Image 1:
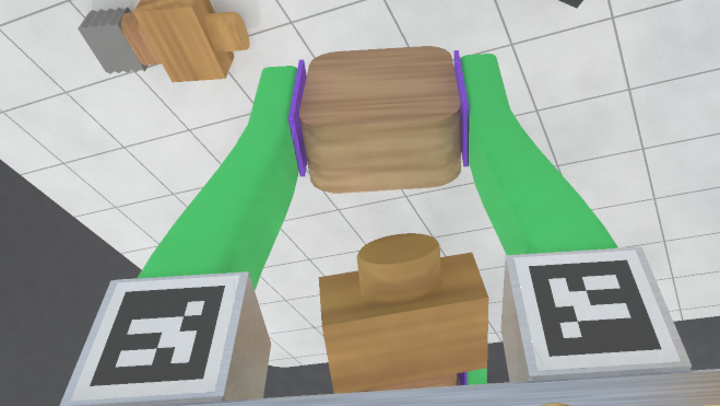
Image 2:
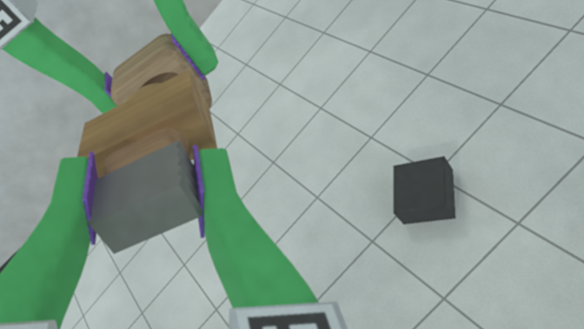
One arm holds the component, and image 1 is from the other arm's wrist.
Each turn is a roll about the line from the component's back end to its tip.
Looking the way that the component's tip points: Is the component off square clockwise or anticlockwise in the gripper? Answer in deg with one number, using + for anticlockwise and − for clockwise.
25
